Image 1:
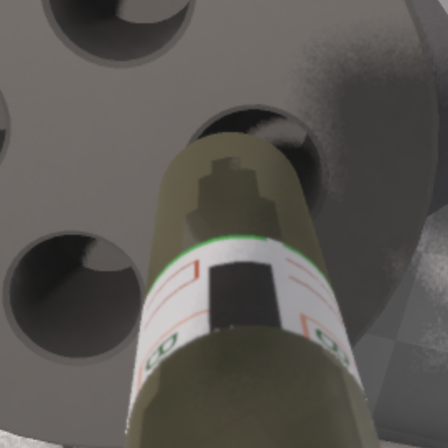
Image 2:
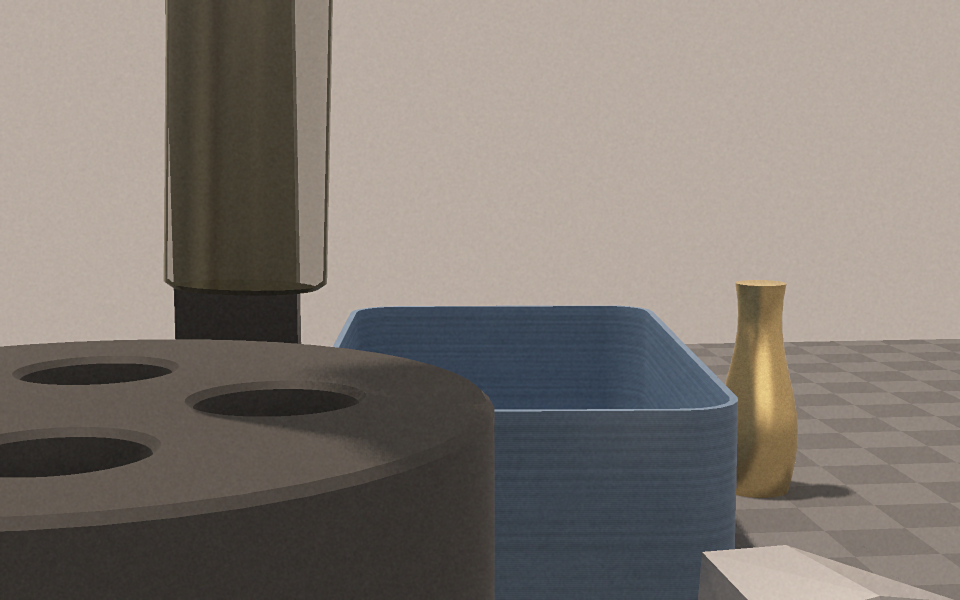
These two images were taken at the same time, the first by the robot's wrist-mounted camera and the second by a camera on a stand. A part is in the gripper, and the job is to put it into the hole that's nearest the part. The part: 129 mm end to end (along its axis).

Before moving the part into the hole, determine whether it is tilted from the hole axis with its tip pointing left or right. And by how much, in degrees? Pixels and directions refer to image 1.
left, 2°
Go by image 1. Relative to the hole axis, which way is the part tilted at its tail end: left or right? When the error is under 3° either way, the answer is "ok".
ok
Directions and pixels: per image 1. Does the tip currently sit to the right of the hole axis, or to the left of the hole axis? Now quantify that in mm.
left, 4.9 mm
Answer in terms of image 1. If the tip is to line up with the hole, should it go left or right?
right
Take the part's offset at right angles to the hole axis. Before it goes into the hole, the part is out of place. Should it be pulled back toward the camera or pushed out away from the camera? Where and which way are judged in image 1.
Pushed out
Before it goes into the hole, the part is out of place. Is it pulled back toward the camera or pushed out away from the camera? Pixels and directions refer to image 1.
Pulled back
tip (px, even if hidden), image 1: [230, 201]
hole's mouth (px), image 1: [254, 178]
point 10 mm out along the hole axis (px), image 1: [254, 191]
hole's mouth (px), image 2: [276, 397]
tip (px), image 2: [246, 287]
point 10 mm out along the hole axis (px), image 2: [275, 343]
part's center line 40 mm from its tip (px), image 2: [249, 61]
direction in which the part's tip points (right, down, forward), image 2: [-0.03, 0.99, 0.12]
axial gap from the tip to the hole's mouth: 20.3 mm
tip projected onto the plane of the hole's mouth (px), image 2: [248, 398]
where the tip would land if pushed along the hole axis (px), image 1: [231, 174]
